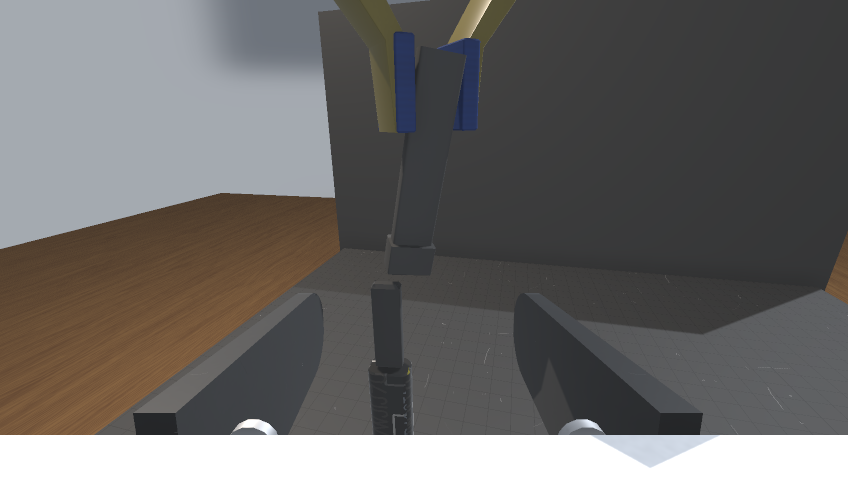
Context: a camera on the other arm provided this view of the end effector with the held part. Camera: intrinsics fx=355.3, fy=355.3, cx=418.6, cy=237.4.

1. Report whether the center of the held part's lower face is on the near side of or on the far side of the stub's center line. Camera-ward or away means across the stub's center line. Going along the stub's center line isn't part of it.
far side
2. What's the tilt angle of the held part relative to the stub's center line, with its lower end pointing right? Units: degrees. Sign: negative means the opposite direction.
-9.5
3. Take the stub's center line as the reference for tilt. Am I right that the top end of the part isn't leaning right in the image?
No
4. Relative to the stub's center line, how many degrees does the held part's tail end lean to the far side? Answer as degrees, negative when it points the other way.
-4.6
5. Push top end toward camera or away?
away
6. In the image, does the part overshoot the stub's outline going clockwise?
No.
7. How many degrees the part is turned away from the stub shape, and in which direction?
20.6° counterclockwise
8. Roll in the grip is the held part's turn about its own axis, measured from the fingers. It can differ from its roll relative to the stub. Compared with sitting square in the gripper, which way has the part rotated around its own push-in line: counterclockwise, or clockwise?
It has rotated clockwise, by 13.4 degrees.
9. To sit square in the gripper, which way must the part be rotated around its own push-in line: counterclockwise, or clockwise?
It must be rotated counterclockwise, by 13.4 degrees.
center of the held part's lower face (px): (406, 268)
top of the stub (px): (385, 282)
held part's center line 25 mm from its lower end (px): (417, 201)
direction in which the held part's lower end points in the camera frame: [-0.15, 0.91, 0.38]
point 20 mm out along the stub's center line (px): (383, 226)
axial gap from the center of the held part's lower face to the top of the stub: 2.5 mm
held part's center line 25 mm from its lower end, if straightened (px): (404, 199)
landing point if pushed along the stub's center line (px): (407, 274)
